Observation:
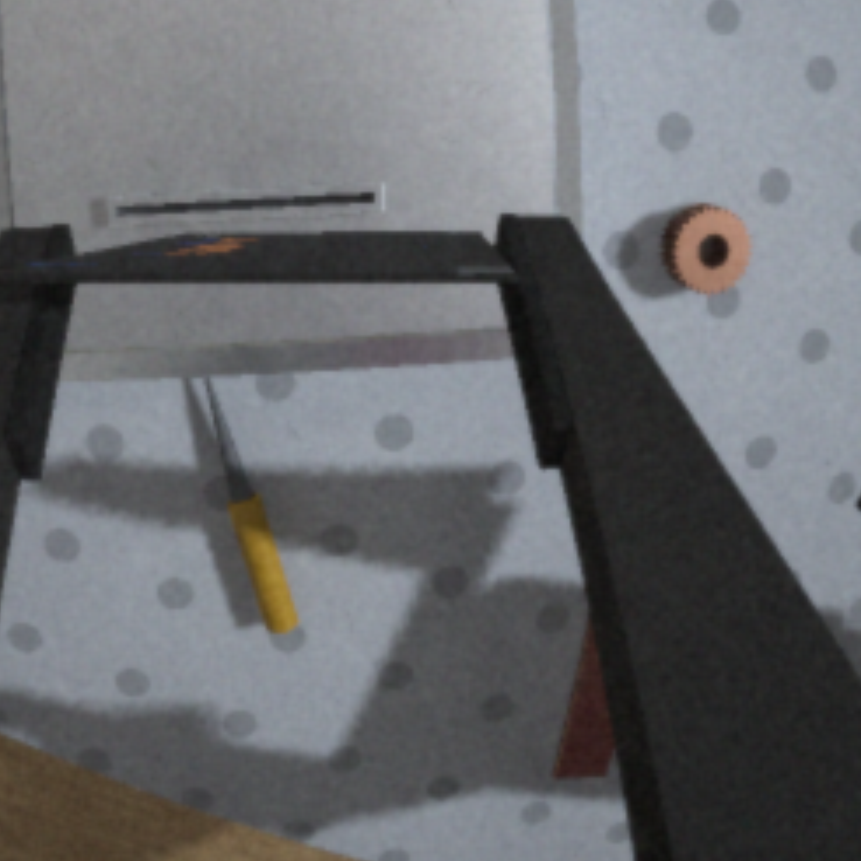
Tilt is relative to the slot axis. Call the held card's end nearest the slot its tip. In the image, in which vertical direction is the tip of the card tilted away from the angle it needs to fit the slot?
Down

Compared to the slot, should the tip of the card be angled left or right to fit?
Left.

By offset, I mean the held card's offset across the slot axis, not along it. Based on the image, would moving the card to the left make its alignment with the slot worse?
No

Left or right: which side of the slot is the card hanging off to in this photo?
right

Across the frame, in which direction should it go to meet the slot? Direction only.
left

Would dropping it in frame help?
No

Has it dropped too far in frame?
Yes

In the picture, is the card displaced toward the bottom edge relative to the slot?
Yes

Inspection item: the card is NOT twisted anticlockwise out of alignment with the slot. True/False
True
